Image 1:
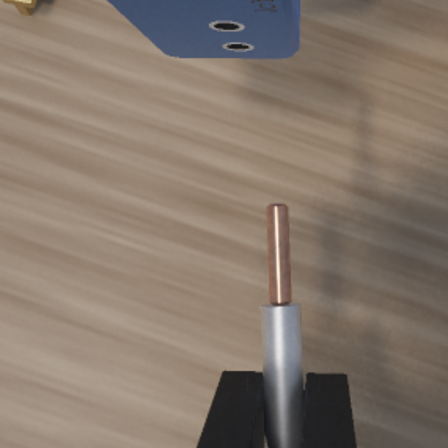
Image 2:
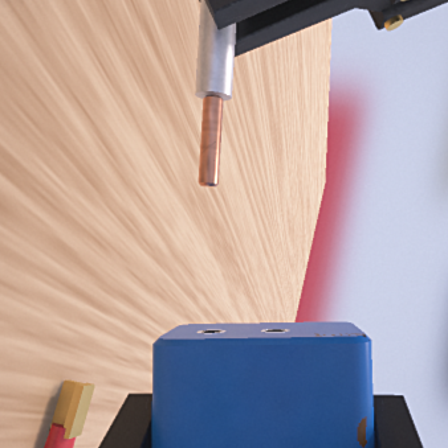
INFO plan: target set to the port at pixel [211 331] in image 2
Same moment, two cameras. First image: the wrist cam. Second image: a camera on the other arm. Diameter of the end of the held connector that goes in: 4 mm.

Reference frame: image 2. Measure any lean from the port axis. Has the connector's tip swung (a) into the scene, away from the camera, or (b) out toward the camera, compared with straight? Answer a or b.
a
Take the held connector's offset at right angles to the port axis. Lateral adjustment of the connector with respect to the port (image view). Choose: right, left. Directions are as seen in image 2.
Right
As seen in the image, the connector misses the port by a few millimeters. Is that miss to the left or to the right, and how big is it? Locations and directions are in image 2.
To the left, 0.7 mm
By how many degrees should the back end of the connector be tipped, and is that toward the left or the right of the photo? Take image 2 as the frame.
3°, toward the left.
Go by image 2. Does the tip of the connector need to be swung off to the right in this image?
Yes.
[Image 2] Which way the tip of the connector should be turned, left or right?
It should be turned to the right.
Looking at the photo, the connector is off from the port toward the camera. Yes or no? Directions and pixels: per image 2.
Yes
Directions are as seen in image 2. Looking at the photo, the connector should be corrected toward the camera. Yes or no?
No
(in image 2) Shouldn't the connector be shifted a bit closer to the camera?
No
